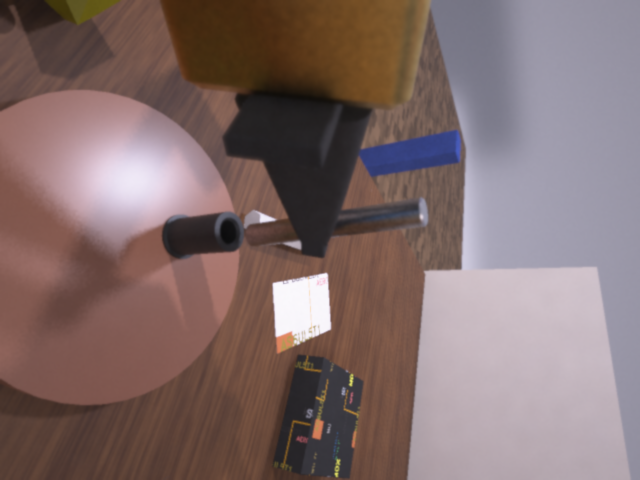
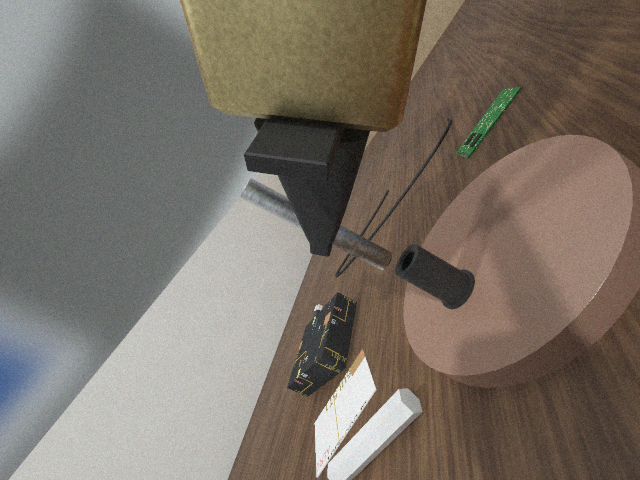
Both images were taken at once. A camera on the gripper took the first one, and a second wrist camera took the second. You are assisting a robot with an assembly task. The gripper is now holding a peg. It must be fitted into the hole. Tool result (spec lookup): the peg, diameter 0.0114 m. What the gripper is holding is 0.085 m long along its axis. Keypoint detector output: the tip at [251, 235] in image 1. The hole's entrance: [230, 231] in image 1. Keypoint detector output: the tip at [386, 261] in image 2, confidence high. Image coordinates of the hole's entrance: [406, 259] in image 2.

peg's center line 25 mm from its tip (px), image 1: [294, 229]
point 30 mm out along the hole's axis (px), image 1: [279, 226]
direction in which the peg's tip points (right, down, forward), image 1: [-0.87, 0.10, 0.47]
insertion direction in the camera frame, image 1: [-0.86, 0.06, 0.50]
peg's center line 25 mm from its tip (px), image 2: [347, 241]
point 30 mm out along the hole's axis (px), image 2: [359, 233]
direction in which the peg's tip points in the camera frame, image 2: [0.87, 0.45, 0.18]
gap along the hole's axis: 8 mm
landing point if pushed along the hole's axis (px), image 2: [398, 268]
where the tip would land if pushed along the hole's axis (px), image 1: [239, 236]
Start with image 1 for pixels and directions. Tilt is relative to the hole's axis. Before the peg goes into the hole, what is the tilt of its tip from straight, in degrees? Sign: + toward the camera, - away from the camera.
+2°
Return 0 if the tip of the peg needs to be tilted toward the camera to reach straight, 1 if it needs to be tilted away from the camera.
1
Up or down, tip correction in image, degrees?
Up 2°
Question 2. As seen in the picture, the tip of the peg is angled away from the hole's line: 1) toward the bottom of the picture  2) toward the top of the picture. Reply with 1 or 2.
1
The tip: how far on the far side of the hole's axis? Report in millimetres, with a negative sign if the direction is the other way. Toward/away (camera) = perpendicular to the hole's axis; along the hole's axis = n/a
+6
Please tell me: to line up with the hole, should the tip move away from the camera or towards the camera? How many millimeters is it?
6 mm towards
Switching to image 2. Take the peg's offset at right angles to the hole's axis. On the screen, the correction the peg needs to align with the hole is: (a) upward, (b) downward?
(a) upward
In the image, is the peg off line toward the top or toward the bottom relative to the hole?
Toward the bottom
